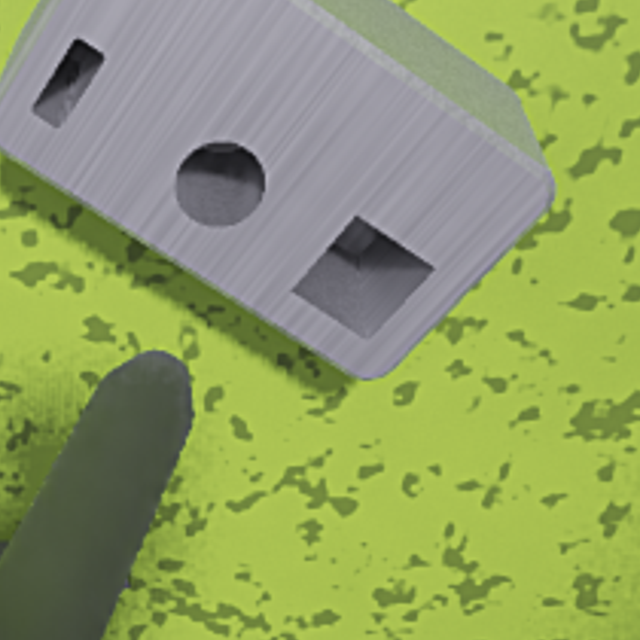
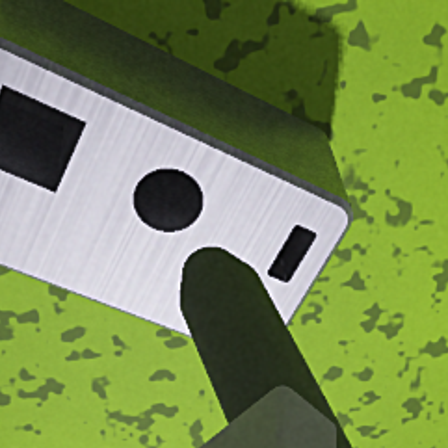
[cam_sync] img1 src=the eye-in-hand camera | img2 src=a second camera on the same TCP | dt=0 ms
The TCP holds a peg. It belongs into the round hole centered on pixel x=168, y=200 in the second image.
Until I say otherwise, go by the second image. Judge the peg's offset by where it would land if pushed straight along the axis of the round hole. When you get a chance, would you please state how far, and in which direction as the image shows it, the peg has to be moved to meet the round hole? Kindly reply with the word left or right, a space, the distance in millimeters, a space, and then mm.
left 6.0 mm
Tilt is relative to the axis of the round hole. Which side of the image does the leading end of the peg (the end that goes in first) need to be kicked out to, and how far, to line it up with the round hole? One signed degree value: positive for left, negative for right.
-10.5°
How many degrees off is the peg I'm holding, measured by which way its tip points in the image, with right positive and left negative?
-10.5°
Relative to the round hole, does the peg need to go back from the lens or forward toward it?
Back from the lens, 9.3 mm.
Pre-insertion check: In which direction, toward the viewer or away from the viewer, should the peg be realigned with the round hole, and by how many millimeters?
Away from the viewer, 9.3 mm
